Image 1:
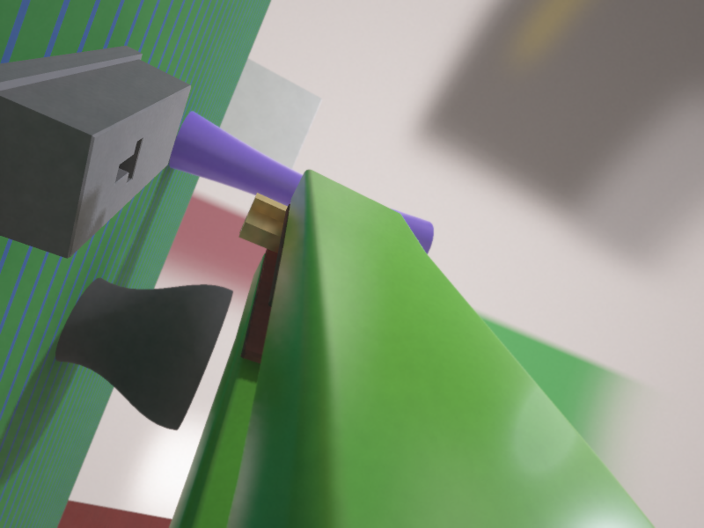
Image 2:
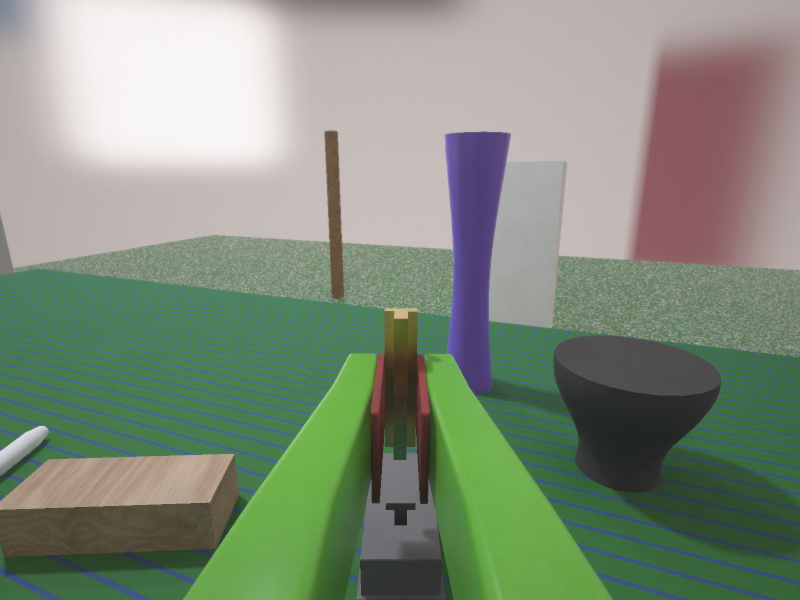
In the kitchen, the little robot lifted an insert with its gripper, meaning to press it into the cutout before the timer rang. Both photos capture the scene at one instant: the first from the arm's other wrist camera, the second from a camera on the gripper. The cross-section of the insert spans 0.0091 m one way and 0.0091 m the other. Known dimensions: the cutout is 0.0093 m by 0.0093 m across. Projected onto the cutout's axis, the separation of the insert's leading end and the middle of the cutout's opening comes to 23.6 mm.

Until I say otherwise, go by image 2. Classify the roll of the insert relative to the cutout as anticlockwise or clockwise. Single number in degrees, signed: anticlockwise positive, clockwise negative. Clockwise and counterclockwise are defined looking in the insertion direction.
0

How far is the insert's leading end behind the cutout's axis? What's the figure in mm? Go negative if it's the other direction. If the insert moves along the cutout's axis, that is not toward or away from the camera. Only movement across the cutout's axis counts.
-1.6

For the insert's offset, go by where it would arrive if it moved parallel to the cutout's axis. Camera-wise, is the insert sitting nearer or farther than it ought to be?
nearer

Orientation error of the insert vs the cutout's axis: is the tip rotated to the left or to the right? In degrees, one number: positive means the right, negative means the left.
-1

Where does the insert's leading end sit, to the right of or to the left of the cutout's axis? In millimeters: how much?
Left, 0.1 mm
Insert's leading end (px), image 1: (245, 219)
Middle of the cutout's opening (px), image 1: (128, 166)
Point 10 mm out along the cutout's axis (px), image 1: (180, 188)
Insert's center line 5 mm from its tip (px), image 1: (268, 229)
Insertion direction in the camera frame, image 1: [-0.88, -0.37, -0.29]
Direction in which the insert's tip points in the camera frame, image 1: [-0.88, -0.38, -0.30]
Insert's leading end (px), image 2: (400, 450)
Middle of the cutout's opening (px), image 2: (400, 513)
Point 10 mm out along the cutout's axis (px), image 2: (400, 486)
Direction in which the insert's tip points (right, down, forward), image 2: [-0.01, 0.96, 0.27]
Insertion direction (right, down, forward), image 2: [0.00, 0.96, 0.27]
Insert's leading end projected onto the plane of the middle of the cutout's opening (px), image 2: (400, 517)
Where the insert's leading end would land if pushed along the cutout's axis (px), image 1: (124, 168)
